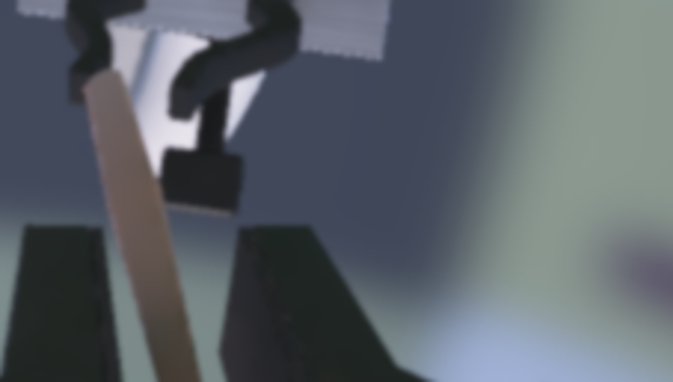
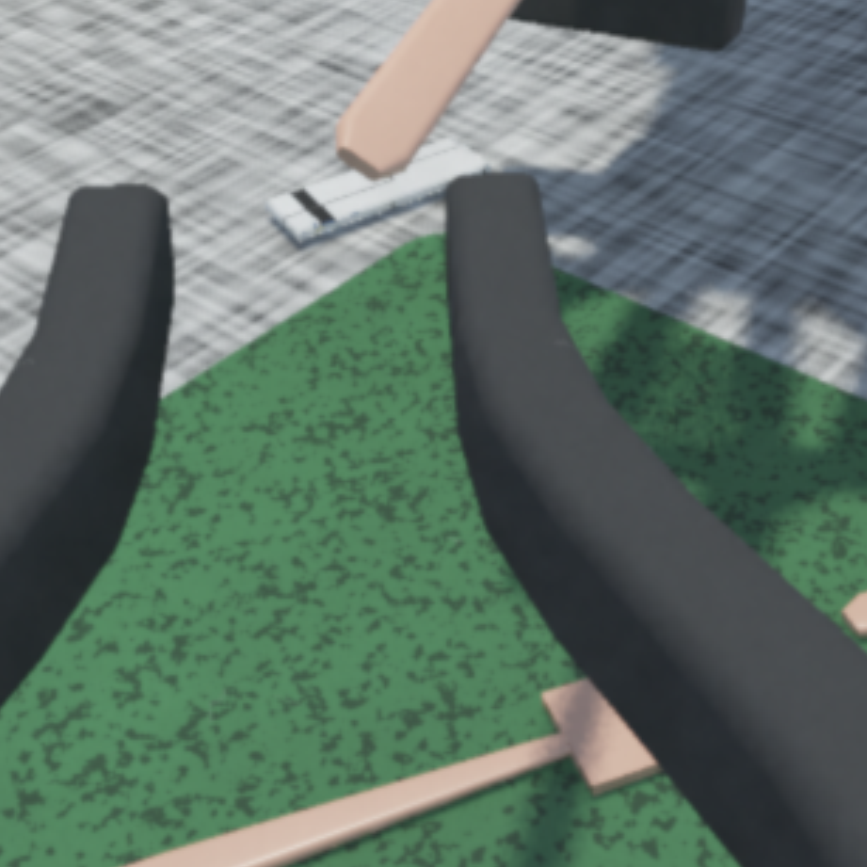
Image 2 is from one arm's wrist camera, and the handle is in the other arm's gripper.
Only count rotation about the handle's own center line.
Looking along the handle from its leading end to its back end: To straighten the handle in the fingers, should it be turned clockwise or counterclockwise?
counterclockwise
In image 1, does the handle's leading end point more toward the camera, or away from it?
away
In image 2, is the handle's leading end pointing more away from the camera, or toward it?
toward
